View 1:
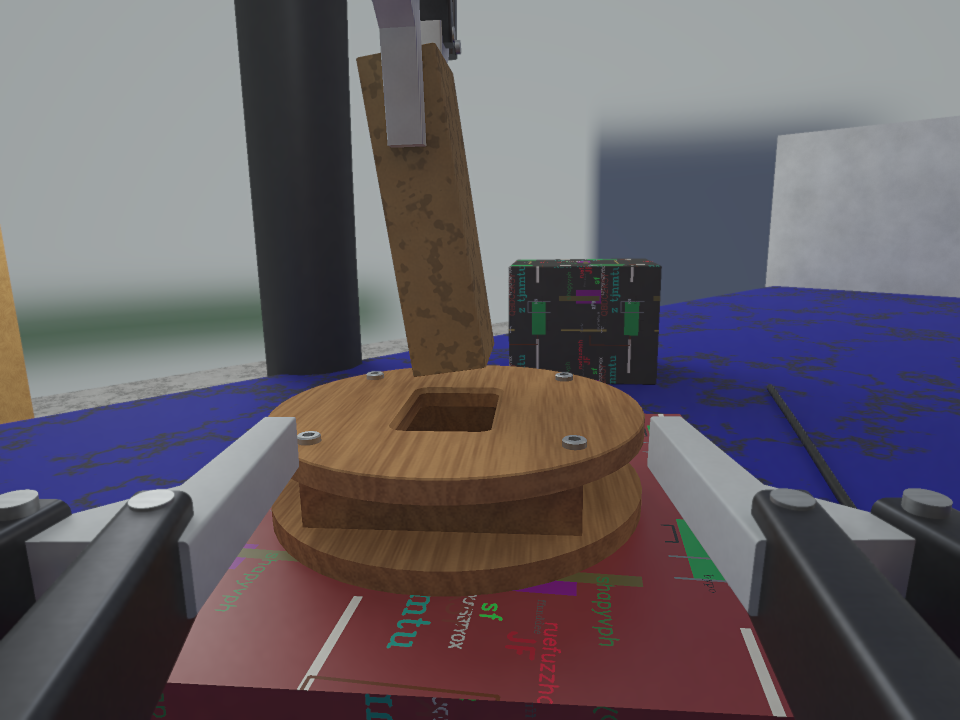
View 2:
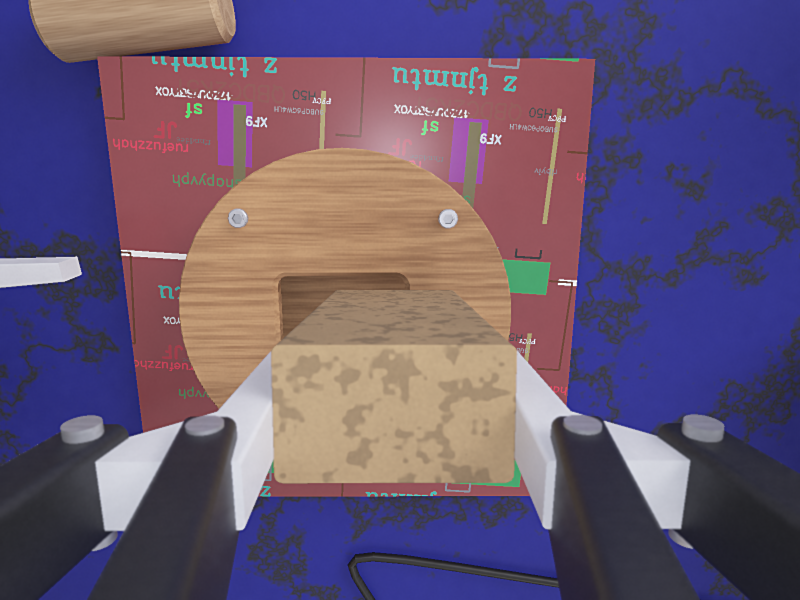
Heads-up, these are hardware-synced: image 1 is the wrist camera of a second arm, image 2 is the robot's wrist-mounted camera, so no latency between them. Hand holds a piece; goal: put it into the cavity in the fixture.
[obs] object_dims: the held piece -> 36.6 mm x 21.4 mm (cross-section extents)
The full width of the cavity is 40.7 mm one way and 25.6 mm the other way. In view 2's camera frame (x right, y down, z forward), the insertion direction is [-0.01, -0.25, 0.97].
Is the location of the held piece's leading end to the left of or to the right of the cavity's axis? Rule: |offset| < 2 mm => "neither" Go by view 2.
right
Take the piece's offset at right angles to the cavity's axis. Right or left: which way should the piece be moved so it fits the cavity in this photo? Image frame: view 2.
left
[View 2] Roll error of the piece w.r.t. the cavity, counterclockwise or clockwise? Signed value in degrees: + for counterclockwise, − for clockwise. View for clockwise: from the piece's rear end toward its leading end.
0
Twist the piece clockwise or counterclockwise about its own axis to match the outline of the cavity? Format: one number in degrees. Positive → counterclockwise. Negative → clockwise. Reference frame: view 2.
0
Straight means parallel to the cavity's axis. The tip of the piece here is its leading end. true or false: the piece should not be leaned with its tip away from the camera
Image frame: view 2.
true
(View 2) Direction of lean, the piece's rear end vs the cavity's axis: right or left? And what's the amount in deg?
left, 1°
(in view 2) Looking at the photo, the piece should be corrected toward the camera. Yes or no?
No
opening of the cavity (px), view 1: [451, 406]
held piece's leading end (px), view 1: [457, 358]
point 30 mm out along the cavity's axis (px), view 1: [448, 304]
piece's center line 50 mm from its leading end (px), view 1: [430, 196]
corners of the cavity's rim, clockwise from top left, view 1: [420, 388], [499, 388], [489, 430], [392, 428]
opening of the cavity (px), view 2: [341, 316]
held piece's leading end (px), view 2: [394, 324]
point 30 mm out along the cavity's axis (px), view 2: [331, 346]
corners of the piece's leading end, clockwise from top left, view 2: [333, 289], [455, 289], [454, 359], [334, 359]
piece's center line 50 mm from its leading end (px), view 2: [394, 361]
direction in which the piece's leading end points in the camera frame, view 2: [-0.01, -0.11, 0.99]
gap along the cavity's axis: 10.5 mm
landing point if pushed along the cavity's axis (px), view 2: [394, 315]
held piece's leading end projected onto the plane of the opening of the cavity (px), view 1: [457, 391]
